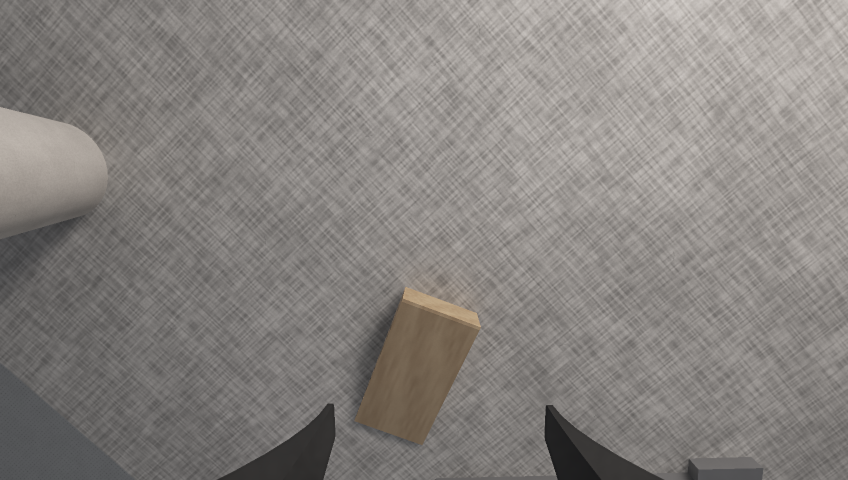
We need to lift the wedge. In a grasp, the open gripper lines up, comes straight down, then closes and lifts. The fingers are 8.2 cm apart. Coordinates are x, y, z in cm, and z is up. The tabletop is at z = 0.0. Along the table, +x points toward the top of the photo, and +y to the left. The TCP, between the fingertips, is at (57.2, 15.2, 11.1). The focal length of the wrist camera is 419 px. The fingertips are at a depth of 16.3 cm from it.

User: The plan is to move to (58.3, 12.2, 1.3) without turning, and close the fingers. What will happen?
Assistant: A finger hits the wedge on the way in.
